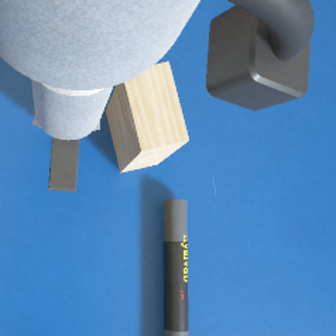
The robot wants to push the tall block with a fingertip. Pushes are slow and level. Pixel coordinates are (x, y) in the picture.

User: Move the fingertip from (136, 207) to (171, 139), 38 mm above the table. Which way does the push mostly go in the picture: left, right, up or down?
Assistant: up

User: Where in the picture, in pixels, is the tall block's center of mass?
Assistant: (141, 123)

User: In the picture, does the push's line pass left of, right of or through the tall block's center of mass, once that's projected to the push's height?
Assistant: Right of it

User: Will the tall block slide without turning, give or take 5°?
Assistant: No.
